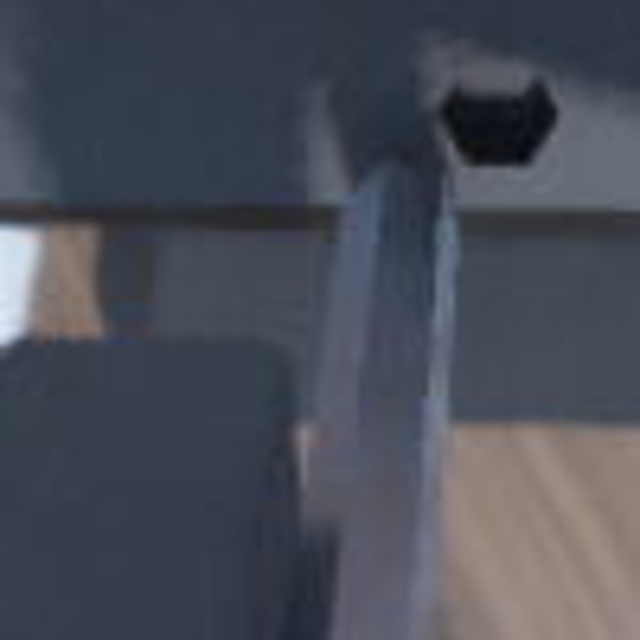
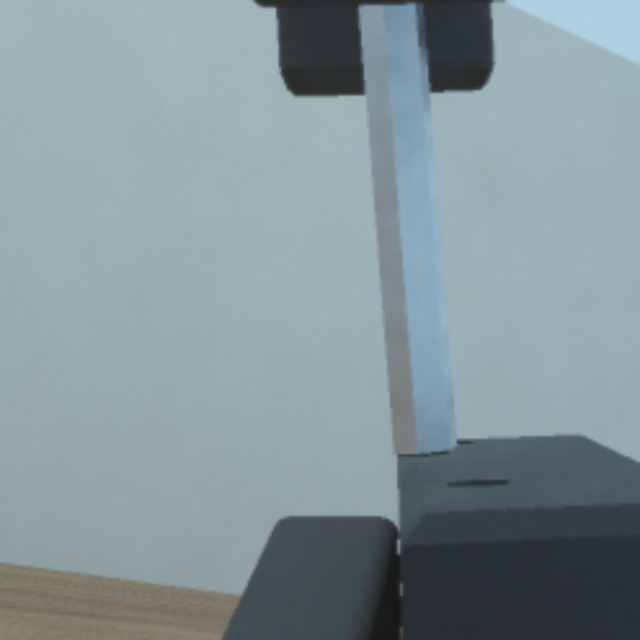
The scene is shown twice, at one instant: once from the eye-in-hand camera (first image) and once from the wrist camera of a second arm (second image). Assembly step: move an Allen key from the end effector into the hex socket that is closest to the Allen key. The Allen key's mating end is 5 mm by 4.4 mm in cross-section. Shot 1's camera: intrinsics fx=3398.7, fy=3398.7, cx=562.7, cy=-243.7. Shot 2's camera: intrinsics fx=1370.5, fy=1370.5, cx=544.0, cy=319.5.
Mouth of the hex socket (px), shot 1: (498, 114)
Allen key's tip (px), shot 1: (401, 211)
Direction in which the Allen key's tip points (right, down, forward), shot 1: [-0.01, -0.26, 0.97]
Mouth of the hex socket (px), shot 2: (479, 483)
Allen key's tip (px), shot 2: (426, 453)
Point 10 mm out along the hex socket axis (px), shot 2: (475, 346)
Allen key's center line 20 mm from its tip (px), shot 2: (405, 191)
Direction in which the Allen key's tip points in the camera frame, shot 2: [0.08, 1.00, 0.01]
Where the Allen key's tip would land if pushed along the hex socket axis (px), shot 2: (427, 480)
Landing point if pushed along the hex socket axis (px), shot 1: (404, 195)

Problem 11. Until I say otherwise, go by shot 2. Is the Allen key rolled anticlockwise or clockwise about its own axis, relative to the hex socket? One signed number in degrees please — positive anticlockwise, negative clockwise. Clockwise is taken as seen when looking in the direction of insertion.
-15

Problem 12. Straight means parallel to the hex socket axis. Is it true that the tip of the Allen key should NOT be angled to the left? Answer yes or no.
no

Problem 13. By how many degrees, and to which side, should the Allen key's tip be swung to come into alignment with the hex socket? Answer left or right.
3 degrees, left

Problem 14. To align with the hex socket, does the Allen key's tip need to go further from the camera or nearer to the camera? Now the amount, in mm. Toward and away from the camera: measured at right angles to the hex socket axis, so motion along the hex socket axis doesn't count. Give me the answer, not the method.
3.9 mm nearer

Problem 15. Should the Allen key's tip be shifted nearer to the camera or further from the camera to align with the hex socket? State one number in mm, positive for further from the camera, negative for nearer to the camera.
-3.9
